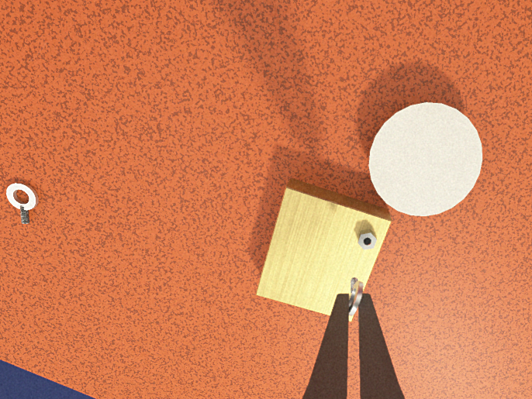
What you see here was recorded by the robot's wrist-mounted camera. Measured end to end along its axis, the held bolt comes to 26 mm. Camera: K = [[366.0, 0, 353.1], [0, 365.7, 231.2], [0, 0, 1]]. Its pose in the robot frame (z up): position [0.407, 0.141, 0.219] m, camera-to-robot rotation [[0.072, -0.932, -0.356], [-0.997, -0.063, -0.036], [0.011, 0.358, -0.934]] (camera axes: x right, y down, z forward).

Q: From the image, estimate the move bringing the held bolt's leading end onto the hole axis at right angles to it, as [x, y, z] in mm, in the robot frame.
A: [12.2, -6.8, 0.0]
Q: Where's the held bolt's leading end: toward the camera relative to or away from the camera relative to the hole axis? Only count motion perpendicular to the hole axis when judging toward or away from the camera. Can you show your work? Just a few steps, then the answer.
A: Leading end at (354, 280), hole at (367, 241)
Gap along the axis ≈ 24.1 mm
Pushed straight in, it lands at (353, 260)
Its miss has a component of 17.8 px away from the camera
Scale that way ≈ 1.6 px/mm
Offset = 17.8 / 1.6 = 11.1 mm
Final answer: away
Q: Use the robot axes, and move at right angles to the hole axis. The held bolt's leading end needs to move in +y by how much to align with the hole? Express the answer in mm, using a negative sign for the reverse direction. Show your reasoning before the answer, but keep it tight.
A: Move right ≈ 8.4 mm, along [0.14, -0.99, 0.00]
Move away from the camera ≈ -11.1 mm, along [-0.99, -0.14, 0.00]
y: 8.4 × -0.99 + -11.1 × -0.14 = -6.8 mm
Final answer: -6.8
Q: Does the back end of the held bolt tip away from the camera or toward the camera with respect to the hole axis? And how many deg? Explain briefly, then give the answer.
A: If it were straight, the held bolt would be seen about 29° from end-on
It's seen about 29° from end-on
Its back end leans 29 - 29 = 0°
Final answer: 0°
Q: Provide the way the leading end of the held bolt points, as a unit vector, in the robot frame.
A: [0.00, -0.01, -1.00]
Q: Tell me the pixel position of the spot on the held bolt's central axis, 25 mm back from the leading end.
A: (354, 306)
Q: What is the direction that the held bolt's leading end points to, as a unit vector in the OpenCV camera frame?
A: [0.00, -0.36, 0.93]
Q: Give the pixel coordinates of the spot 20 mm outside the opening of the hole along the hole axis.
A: (369, 256)
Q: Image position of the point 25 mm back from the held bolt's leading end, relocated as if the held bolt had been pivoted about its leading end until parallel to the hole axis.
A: (355, 306)
